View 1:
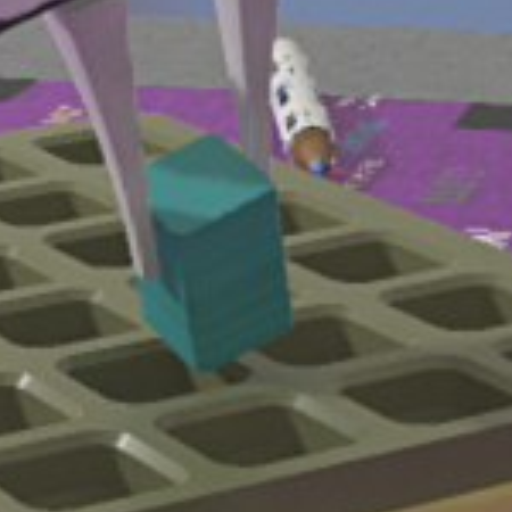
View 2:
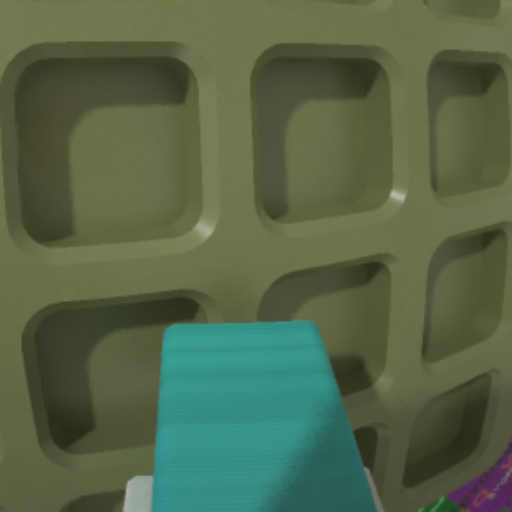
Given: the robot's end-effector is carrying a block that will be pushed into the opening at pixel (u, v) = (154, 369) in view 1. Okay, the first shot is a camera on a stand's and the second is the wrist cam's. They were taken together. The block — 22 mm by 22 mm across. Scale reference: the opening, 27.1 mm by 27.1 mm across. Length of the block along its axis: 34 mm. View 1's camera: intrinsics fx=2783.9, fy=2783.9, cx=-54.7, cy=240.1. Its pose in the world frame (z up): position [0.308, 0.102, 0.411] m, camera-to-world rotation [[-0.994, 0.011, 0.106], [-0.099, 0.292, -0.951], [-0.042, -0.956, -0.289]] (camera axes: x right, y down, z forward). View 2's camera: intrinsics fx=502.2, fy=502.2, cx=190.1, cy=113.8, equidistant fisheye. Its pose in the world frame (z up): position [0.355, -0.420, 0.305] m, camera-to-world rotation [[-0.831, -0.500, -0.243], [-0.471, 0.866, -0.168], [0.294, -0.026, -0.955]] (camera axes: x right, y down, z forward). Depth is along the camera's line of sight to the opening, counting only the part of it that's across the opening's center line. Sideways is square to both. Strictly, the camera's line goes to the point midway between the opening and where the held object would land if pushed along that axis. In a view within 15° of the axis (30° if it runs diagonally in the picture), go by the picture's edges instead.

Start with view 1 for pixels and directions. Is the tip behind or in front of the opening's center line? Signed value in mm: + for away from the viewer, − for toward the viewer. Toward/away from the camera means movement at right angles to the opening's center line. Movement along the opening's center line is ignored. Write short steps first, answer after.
View 1: tip at [218, 321], opening at [154, 369]
View 2: tip at [238, 376], opening at [130, 387]
Let g be the gap along the axis, d the offset away from view 1's camera, and s the offset to the right in view 1
s ≈ 12.2 mm
In view 1 it looks 8.7 mm out along the axis: 0.94 g + 0.34 d = 8.7
In view 2 it looks 4.5 mm out along the axis: 0.51 g - 0.61 d + 0.6 s = 4.5
Solving: g = 5.8 mm, d = 9.5 mm
Answer: 9.5

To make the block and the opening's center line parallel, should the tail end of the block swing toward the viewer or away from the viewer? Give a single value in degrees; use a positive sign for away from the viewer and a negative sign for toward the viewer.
23

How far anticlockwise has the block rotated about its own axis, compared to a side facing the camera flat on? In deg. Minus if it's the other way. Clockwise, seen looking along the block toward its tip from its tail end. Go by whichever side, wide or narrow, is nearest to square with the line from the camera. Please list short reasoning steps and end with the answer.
Across its tip, its midline runs from [171, 346] to [264, 297]
Square to the camera, that would run from [162, 330] to [273, 313]
So it's rolled about 27° anticlockwise
Answer: 27

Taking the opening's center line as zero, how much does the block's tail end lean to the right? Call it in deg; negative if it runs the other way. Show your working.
Tip at [218, 321]
30 mm back along its center line: [199, 200]
If it were straight, that would be at [216, 169]
The difference has a component of 17.9 px to the left
At about 5.44 px/mm, that's 17.9 / 5.44 = 3.3 mm
Its tail end leans asin(3.3 / 30) = 6° that way, so its tip points to the right
Answer: -6

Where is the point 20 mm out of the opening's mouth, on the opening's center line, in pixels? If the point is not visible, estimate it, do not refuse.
[151, 267]

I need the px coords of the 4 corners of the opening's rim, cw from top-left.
[55, 362], [178, 336], [254, 376], [127, 403]

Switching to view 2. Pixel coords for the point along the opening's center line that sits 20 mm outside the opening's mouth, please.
[162, 462]

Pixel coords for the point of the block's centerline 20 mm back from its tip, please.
[250, 484]

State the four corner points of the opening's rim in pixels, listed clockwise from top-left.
[30, 317], [211, 297], [216, 438], [55, 464]

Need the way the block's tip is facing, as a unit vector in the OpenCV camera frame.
[0.00, -0.27, 0.96]

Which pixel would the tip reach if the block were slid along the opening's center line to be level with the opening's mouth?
[224, 360]

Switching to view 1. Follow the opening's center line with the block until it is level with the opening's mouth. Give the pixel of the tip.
[218, 351]

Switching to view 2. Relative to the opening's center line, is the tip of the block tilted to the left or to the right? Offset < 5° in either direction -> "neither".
right

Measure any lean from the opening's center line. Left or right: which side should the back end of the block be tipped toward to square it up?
Right
